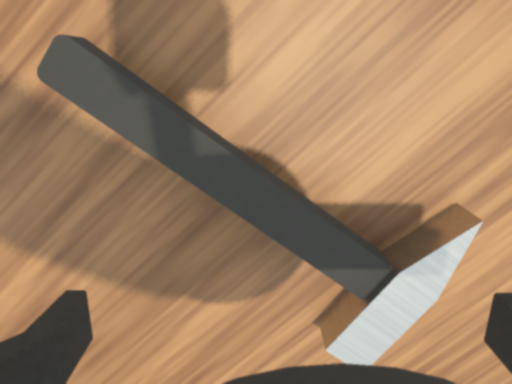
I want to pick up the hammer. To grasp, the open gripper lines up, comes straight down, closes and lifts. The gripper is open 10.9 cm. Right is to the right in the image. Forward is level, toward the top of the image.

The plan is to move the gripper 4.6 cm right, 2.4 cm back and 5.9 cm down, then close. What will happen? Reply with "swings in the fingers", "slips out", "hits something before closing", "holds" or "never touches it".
holds

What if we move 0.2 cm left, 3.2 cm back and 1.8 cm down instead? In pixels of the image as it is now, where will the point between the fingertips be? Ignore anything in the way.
[276, 366]
